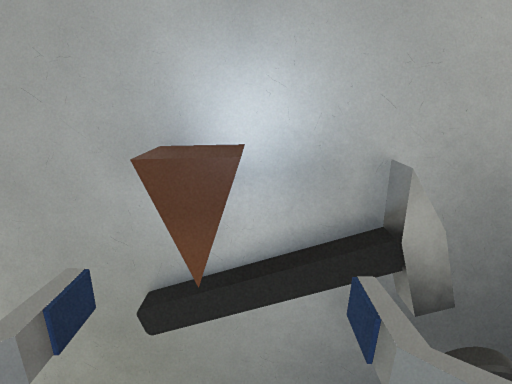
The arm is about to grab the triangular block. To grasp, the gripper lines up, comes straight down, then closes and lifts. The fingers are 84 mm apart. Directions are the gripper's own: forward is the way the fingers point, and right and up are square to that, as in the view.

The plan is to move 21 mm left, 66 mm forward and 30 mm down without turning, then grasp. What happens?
It's held firmly, and lifts cleanly.
